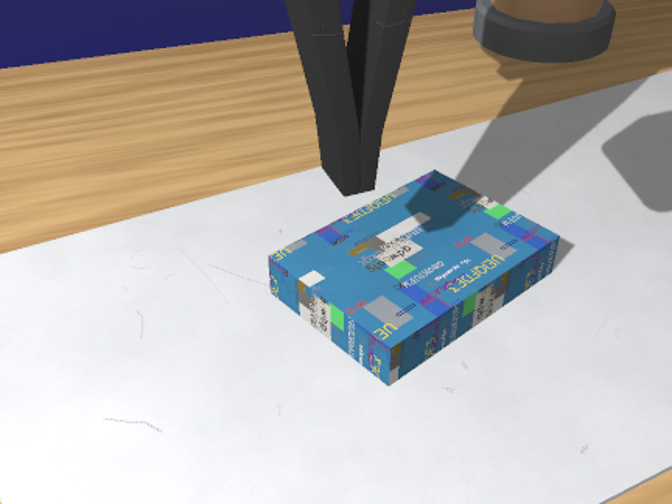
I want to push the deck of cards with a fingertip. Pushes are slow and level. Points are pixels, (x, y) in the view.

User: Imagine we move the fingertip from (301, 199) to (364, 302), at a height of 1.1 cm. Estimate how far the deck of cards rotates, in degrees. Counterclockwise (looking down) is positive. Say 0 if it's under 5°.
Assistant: 42
